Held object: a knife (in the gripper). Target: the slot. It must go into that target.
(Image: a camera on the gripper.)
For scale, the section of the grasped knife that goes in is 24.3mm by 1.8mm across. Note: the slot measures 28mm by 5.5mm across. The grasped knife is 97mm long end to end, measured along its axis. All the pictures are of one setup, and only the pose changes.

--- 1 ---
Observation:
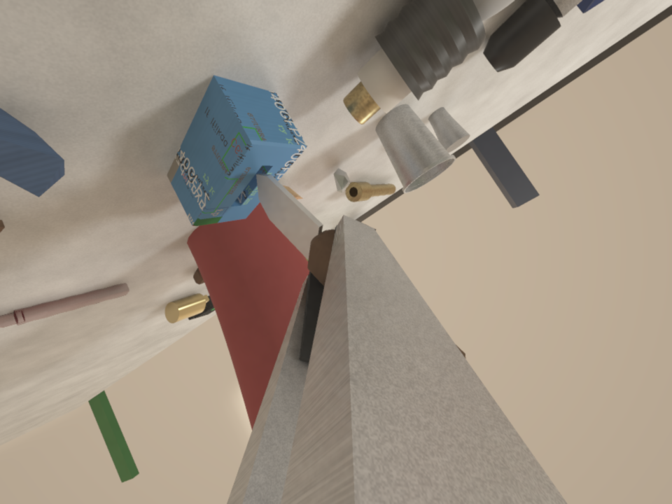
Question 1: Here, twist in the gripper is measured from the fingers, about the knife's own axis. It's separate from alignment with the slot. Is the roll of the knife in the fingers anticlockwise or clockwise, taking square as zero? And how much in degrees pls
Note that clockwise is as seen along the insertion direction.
26° anticlockwise
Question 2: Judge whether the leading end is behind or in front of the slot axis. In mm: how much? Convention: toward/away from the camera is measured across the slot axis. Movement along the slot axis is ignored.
1.9 mm in front
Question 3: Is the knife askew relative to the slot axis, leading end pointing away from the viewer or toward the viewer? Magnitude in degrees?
14° away
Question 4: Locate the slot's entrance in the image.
[250, 187]
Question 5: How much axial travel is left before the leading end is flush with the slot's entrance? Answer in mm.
2.3 mm

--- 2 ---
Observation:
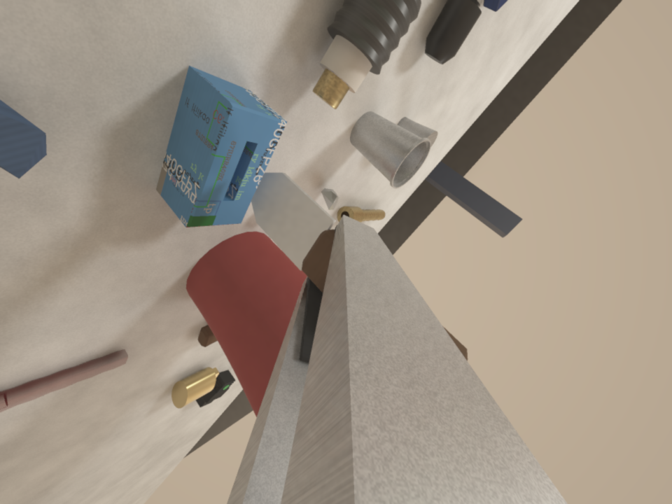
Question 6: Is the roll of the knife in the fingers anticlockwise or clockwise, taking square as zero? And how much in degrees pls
7° clockwise
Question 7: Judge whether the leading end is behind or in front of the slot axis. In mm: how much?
2.2 mm behind
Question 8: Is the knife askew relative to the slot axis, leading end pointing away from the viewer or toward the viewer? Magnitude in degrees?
0°
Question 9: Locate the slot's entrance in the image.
[239, 173]
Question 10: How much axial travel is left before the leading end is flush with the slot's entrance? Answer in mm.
9.6 mm

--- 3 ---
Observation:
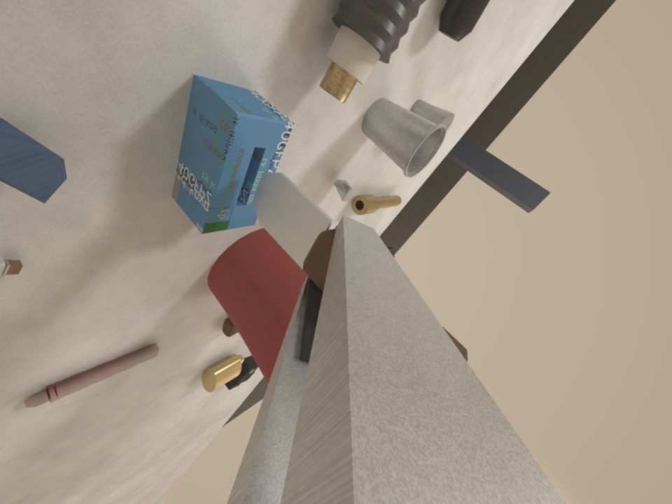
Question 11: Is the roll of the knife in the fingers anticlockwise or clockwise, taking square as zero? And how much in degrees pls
0°
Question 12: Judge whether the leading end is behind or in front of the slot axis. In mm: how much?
0.0 mm
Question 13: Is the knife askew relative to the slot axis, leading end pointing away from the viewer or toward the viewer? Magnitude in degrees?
0°
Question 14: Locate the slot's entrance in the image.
[249, 178]
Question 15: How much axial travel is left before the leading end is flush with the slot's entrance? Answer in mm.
6.0 mm

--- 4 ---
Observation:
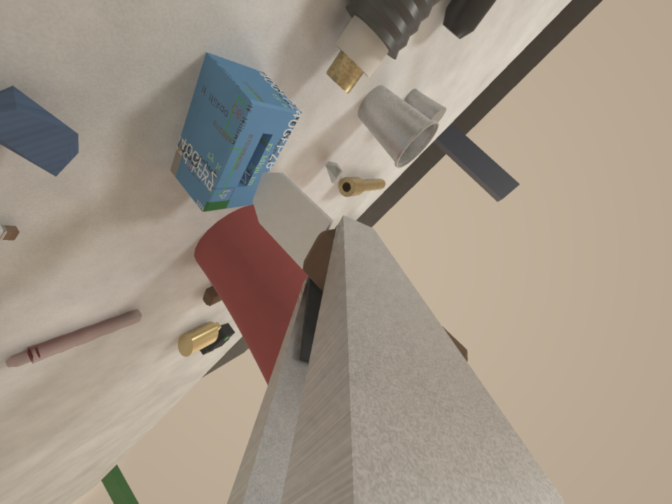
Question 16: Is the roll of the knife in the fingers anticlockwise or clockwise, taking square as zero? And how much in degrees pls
0°
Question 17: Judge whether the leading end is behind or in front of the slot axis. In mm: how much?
2.6 mm in front
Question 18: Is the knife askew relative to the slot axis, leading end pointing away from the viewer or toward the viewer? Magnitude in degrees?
8° away
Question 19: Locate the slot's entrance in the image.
[254, 161]
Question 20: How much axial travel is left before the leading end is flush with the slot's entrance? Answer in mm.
11.8 mm

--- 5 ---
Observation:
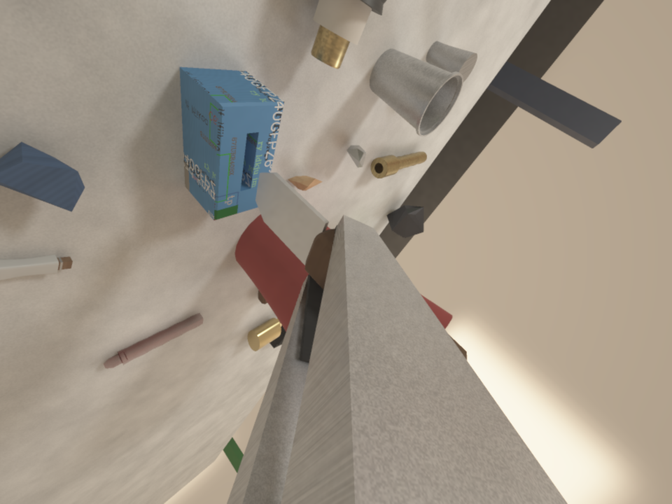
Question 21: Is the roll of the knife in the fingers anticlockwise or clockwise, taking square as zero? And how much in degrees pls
12° anticlockwise
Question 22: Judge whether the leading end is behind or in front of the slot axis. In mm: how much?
1.4 mm in front
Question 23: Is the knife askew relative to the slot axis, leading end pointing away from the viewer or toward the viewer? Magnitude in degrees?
0°
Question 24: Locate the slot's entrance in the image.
[249, 163]
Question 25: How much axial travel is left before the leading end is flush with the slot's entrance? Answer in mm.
13.0 mm

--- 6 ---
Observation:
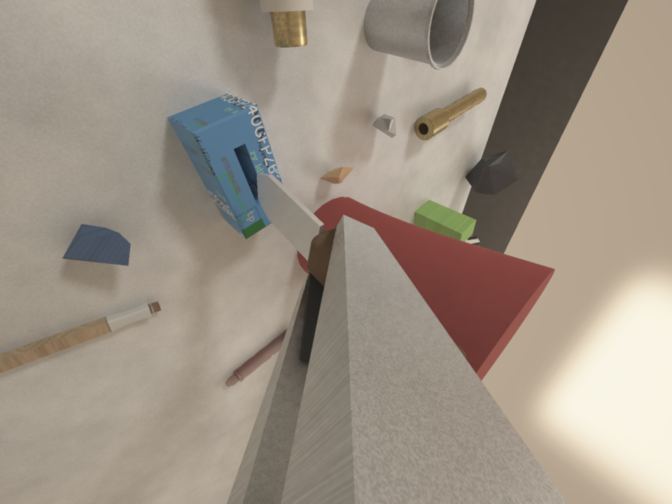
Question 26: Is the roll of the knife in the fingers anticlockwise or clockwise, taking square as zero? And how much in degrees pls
24° anticlockwise
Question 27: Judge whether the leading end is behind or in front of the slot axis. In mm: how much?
2.6 mm in front
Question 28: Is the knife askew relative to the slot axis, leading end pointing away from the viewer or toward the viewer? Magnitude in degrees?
16° toward
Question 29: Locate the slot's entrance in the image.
[251, 176]
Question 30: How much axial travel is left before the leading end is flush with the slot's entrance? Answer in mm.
12.0 mm

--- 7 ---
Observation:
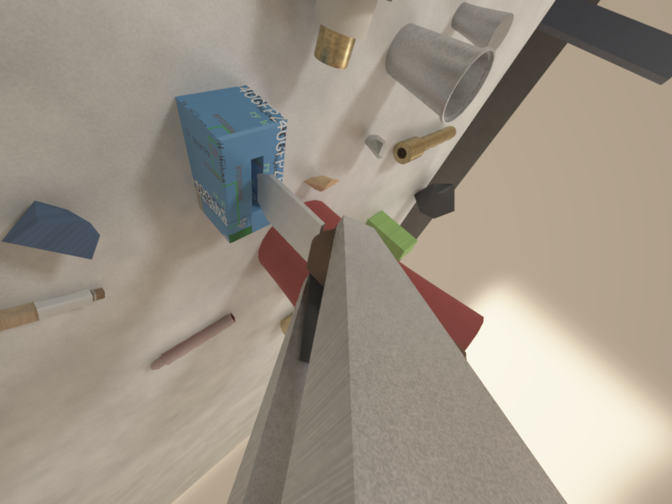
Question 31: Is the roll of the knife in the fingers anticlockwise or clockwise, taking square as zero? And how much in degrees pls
21° anticlockwise
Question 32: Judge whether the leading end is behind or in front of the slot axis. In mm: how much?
0.0 mm
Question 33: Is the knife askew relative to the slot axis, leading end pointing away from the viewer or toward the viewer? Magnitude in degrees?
0°
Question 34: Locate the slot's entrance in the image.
[257, 186]
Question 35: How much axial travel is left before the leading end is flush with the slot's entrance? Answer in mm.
0.6 mm

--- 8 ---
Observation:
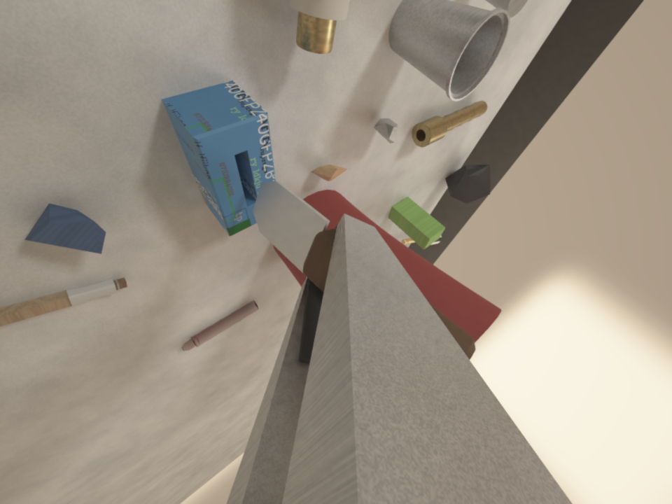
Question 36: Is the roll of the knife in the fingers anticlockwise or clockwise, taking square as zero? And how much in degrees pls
0°
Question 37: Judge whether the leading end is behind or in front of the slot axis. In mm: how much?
4.0 mm behind
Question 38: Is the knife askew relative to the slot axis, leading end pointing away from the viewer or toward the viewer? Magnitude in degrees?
2° away
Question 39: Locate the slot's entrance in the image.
[247, 180]
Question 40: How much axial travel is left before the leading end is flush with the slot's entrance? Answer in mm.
6.9 mm
